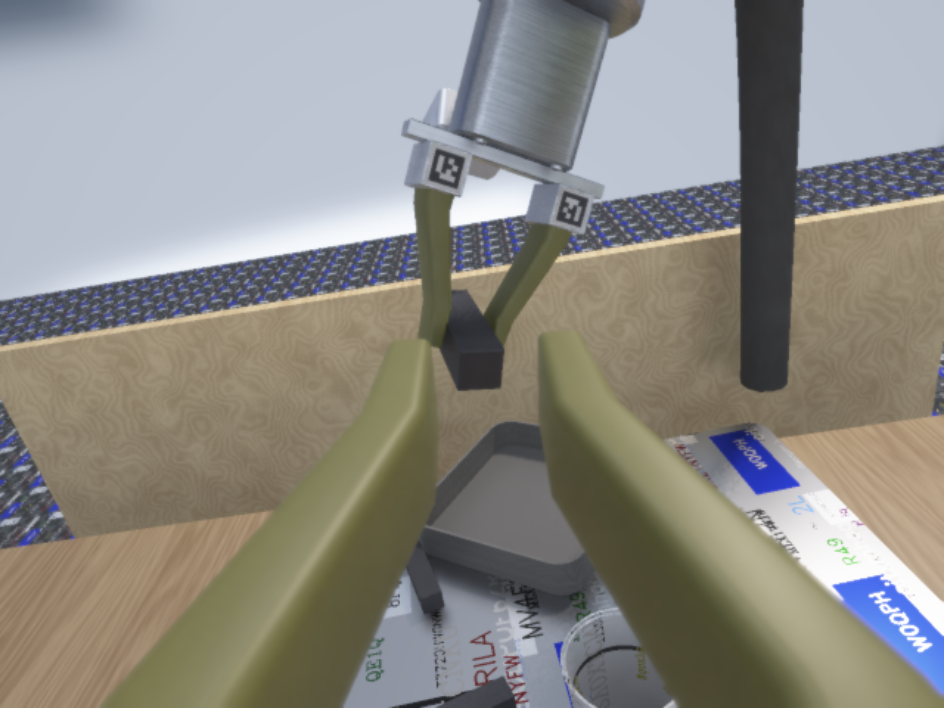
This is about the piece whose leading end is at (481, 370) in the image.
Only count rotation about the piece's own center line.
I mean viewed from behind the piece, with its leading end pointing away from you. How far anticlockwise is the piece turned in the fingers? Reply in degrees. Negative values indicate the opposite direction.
-16.2
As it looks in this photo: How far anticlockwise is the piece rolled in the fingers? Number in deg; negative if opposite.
16.2
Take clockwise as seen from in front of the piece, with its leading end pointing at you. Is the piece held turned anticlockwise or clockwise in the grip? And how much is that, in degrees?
Anticlockwise, 16.2°
